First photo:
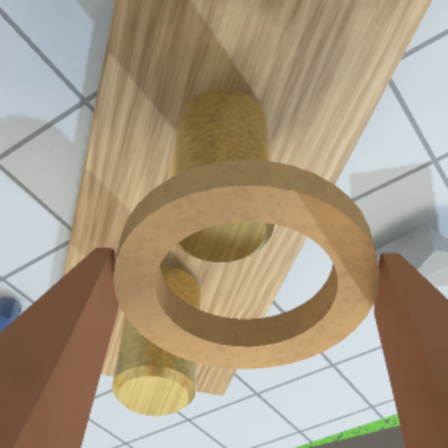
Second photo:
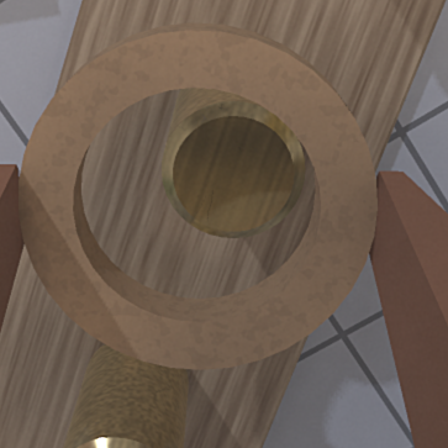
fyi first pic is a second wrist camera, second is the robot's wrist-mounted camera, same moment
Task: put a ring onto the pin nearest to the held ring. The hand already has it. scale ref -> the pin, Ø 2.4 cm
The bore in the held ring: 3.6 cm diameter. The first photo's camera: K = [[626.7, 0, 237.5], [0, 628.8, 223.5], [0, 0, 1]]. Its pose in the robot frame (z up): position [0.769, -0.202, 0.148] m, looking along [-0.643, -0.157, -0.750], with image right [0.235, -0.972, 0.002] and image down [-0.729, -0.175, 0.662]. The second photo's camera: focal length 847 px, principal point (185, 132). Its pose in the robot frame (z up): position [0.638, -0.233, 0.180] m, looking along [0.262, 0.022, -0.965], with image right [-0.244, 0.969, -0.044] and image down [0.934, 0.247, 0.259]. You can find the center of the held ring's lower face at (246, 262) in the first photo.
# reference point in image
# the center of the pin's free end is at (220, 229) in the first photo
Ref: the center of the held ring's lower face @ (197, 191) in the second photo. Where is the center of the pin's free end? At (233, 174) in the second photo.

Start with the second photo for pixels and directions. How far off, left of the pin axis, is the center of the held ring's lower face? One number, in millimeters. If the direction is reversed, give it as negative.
6
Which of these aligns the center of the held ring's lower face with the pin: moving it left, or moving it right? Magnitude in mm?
6 mm right
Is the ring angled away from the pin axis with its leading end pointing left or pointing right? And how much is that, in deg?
0°
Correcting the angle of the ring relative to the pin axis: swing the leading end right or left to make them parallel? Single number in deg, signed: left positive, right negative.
0
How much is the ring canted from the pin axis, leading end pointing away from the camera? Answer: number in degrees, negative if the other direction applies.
0
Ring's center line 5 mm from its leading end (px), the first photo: (246, 279)
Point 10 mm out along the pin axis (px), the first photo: (219, 262)
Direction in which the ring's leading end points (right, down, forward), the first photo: [0.00, -0.66, 0.75]
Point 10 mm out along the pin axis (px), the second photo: (233, 194)
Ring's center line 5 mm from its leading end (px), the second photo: (196, 202)
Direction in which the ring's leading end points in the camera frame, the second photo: [0.04, -0.26, 0.96]
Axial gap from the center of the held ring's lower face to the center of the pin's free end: 10 mm
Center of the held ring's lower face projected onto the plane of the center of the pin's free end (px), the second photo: (199, 172)
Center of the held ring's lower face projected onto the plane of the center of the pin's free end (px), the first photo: (245, 230)
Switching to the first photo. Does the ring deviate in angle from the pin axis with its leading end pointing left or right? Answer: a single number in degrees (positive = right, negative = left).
0
